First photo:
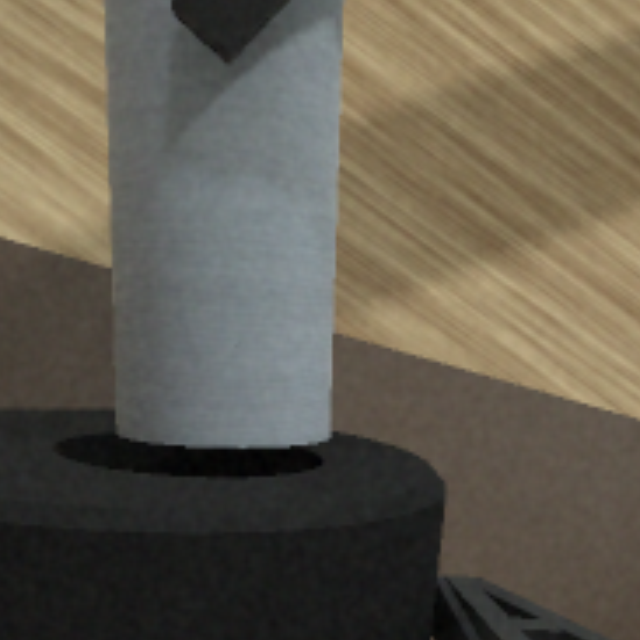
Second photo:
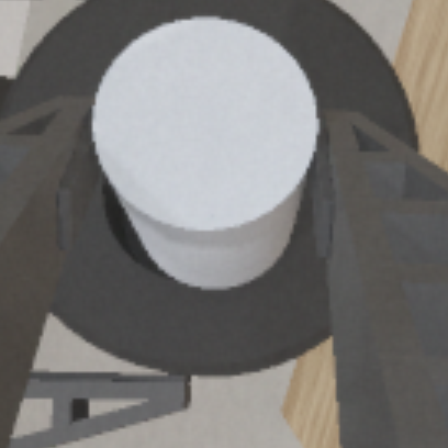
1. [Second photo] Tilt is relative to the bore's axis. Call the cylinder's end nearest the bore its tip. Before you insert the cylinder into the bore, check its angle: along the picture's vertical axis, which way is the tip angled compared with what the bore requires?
Down

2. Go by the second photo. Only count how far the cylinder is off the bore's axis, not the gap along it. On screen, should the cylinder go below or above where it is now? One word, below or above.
above

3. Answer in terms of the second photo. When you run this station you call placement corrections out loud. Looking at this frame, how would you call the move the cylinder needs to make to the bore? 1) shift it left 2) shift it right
1

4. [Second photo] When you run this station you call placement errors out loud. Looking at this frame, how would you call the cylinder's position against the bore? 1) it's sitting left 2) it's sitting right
2

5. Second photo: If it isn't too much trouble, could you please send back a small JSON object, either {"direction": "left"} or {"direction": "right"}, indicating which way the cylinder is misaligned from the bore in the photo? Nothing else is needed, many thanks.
{"direction": "right"}
